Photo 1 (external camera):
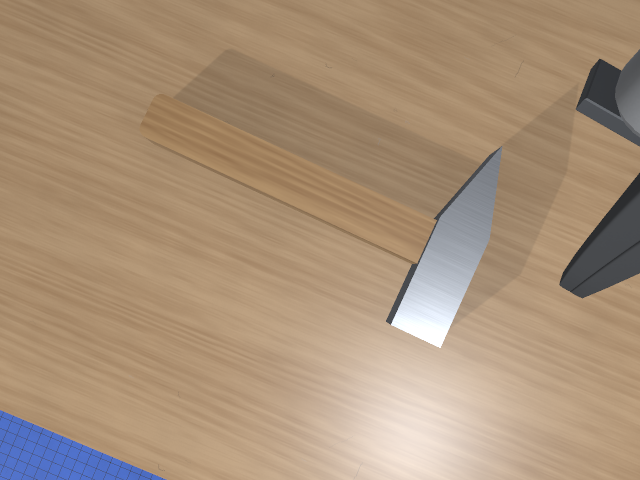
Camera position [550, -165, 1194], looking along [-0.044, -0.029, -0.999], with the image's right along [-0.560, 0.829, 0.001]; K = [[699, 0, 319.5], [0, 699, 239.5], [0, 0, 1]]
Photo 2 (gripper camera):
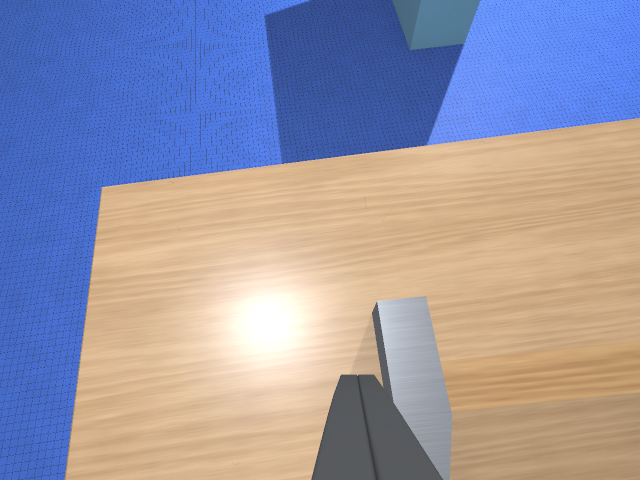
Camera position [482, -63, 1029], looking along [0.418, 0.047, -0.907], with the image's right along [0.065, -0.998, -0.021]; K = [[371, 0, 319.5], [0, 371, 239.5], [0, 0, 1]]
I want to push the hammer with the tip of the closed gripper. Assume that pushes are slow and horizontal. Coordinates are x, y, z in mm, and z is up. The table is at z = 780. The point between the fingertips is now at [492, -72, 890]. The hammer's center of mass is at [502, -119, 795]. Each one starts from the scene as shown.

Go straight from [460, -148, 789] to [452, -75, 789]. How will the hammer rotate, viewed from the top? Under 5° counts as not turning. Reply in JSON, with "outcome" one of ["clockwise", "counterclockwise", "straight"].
{"outcome": "clockwise"}

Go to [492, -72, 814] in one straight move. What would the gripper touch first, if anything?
Nothing
